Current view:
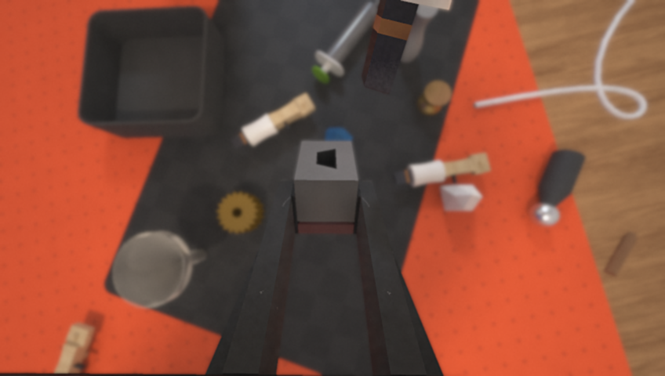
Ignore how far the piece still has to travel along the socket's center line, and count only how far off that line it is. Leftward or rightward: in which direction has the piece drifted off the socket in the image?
Rightward
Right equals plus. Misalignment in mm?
12 mm
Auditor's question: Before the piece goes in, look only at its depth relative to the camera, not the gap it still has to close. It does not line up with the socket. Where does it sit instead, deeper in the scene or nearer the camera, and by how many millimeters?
Nearer the camera, 12 mm
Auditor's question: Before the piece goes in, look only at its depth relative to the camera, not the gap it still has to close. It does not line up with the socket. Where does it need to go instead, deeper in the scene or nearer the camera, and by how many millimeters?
Deeper in the scene, 12 mm
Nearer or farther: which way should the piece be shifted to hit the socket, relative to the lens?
Farther
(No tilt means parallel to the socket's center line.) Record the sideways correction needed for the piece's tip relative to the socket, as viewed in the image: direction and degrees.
Right, 9.3°
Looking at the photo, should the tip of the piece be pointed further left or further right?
It should be pointed further right.
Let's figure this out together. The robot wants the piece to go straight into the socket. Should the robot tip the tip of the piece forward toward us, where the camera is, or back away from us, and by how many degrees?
Forward toward us, 3.1 degrees.
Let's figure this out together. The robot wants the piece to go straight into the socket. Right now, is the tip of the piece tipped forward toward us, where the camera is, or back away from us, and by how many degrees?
Back away from us, 3.1 degrees.
